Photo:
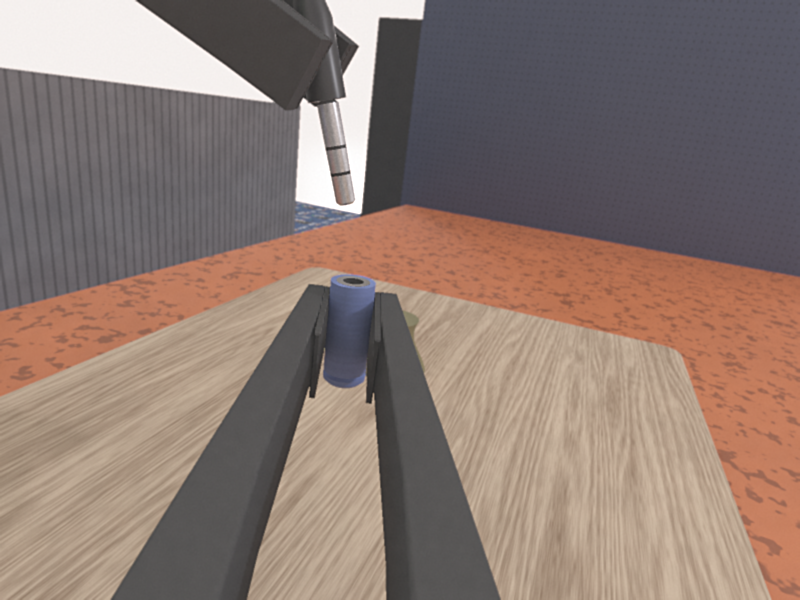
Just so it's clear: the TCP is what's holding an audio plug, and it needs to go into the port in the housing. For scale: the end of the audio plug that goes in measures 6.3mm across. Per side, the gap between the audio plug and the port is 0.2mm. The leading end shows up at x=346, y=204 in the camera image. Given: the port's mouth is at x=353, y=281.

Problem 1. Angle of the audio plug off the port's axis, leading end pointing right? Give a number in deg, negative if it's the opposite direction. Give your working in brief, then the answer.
Leading end at x=346, y=204
50 mm back along its center line: x=312, y=22
If it were straight, that would be at x=362, y=22
The difference has a component of 50.1 px left
At about 3.72 px/mm, that's 50.1 / 3.72 = 13.5 mm
Its back end leans asin(13.5 / 50) = 16° that way, so its leading end points right
Answer: 16

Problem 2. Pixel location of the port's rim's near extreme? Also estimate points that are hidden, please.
x=353, y=284

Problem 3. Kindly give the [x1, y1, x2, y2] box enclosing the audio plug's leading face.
[339, 203, 353, 206]

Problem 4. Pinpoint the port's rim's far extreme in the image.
x=353, y=278

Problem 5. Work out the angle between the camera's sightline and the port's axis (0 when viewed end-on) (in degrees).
72

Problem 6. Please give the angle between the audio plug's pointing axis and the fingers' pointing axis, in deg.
46

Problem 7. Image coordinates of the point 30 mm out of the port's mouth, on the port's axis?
x=362, y=186

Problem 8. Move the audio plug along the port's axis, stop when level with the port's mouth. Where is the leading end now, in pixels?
x=339, y=278
